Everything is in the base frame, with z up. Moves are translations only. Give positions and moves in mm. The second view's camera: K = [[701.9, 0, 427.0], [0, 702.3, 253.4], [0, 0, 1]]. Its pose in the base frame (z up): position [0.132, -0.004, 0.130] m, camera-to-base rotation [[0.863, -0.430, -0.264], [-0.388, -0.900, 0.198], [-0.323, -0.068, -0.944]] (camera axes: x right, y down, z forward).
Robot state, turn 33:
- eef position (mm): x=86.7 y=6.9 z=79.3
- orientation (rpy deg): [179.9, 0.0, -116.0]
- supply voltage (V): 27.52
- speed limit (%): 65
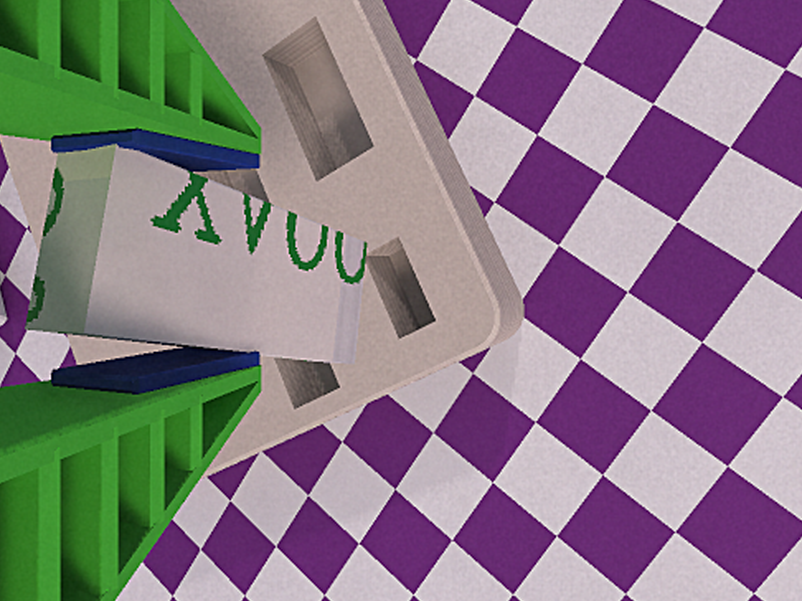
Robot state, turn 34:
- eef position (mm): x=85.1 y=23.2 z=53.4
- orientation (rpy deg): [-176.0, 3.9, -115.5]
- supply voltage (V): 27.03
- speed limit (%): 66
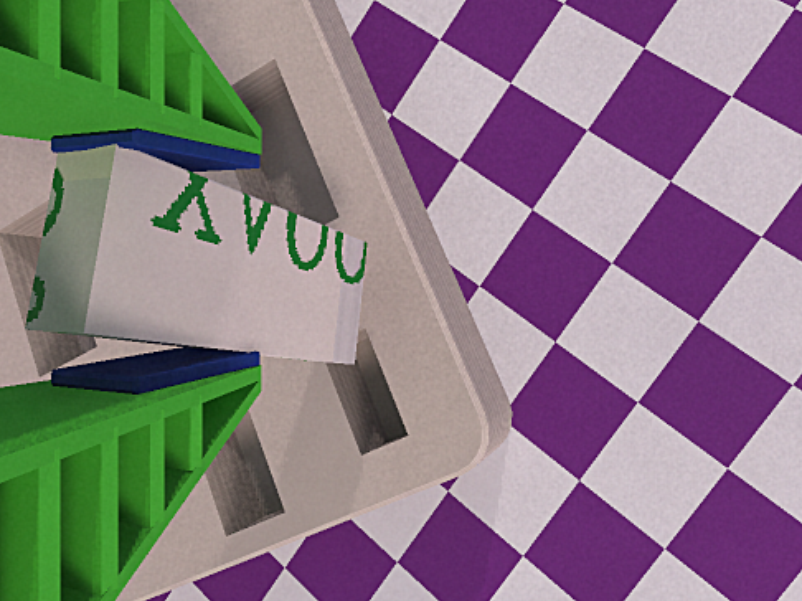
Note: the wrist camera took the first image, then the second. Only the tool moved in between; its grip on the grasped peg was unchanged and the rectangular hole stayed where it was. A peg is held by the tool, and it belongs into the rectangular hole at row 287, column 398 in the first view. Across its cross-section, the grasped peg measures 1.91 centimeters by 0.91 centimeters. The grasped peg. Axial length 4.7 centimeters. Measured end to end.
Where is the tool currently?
x=85.1 y=23.2 z=53.4
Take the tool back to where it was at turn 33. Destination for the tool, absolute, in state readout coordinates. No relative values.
x=86.7 y=6.9 z=79.3
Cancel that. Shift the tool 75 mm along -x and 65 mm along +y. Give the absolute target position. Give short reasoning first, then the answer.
Now at x=85.1 y=23.2 z=53.4
Move by x=-75.0 y=65.0 z=0.0
x: 85.1 - 75.0 = 10.1
y: 23.2 + 65.0 = 88.2
z: 53.4 + 0.0 = 53.4
So: x=10.1 y=88.2 z=53.4
